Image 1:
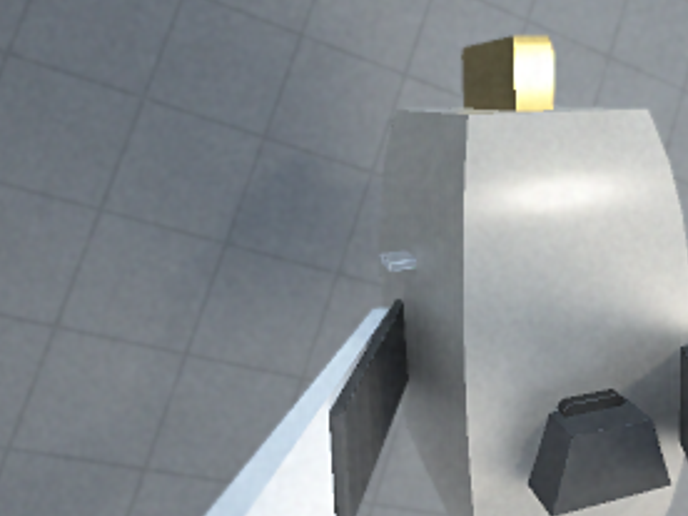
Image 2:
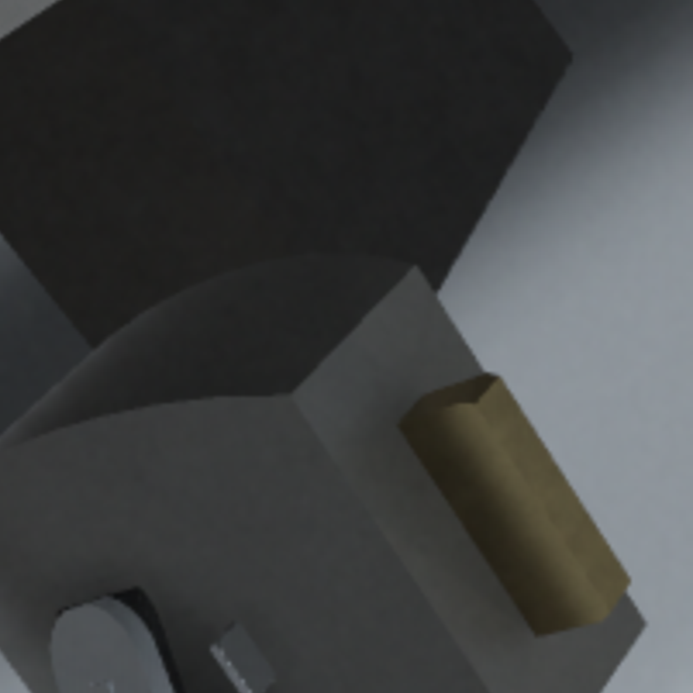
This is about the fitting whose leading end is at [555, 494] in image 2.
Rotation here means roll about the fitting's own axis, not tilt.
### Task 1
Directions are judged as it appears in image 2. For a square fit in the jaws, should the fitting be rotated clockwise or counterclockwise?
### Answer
Clockwise
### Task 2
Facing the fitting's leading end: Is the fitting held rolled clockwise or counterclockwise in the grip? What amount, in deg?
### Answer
Counterclockwise, 20°
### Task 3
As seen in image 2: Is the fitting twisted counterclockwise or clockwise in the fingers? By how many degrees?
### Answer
Counterclockwise, 20°
